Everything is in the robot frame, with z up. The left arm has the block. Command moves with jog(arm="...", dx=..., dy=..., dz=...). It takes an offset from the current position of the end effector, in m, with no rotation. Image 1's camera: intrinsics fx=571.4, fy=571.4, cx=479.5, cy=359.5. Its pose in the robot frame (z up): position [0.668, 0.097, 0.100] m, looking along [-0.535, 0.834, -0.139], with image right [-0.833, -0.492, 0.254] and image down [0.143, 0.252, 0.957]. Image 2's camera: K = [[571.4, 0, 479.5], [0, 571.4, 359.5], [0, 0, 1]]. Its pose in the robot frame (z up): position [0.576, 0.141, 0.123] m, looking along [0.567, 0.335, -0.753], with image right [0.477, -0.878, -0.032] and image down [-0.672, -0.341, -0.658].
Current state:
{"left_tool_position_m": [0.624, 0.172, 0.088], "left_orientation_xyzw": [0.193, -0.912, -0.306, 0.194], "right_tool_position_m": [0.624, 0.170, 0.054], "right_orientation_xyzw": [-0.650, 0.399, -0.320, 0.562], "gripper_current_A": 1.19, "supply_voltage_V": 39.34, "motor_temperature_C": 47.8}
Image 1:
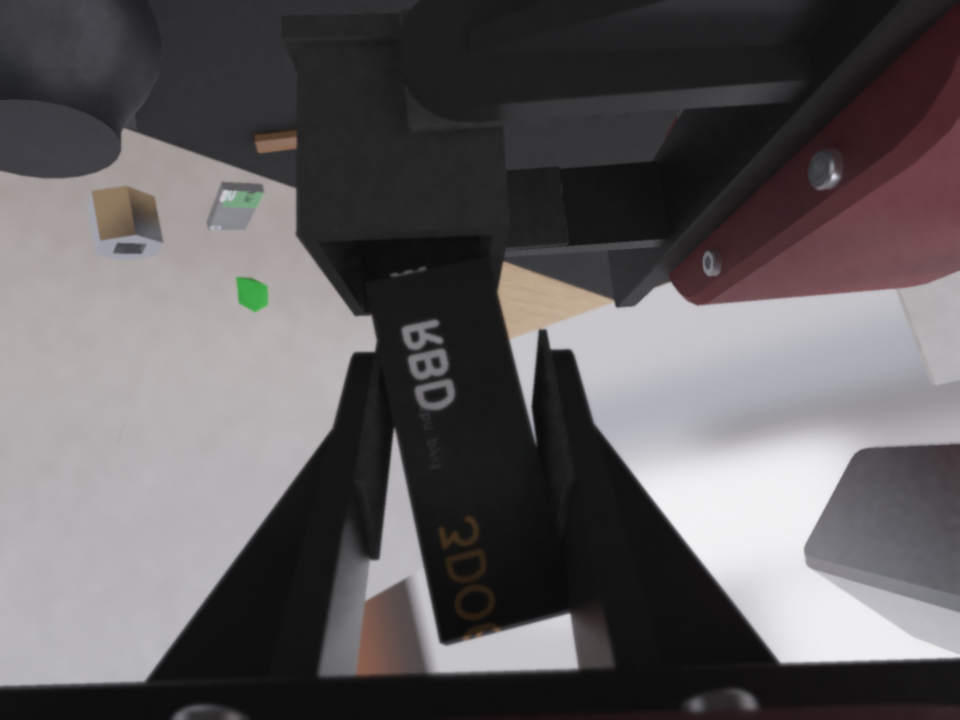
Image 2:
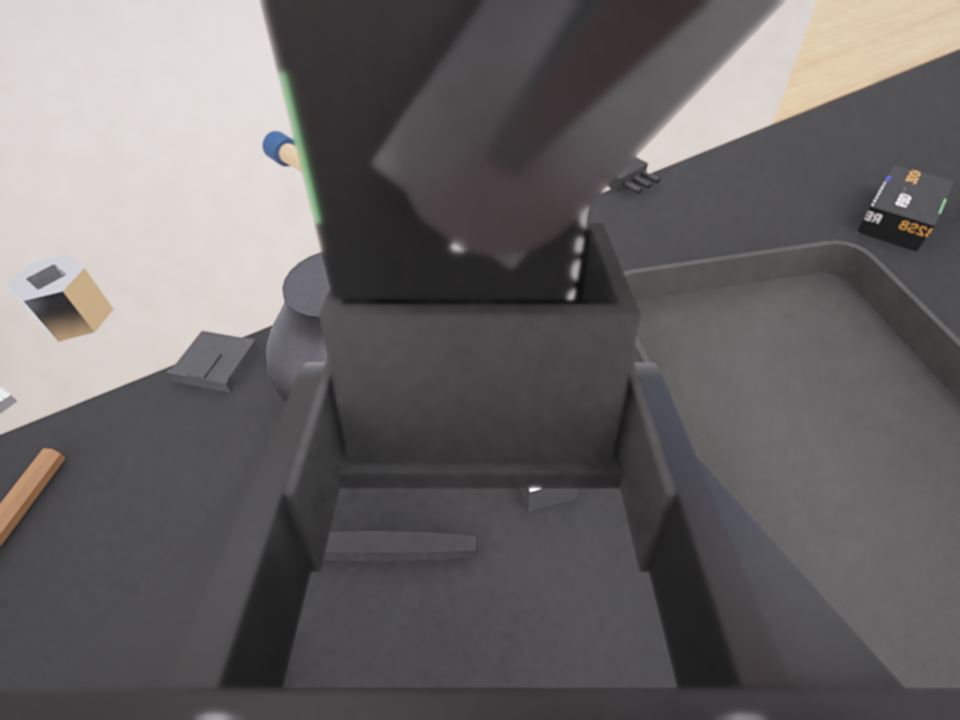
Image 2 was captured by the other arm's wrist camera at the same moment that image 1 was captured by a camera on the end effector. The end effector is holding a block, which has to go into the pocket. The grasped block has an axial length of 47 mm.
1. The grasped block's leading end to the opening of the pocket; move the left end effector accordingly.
jog(arm="left", dx=0.003, dy=-0.002, dz=-0.002)
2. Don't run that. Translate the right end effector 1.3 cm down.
jog(arm="right", dx=0.000, dy=0.000, dz=-0.013)
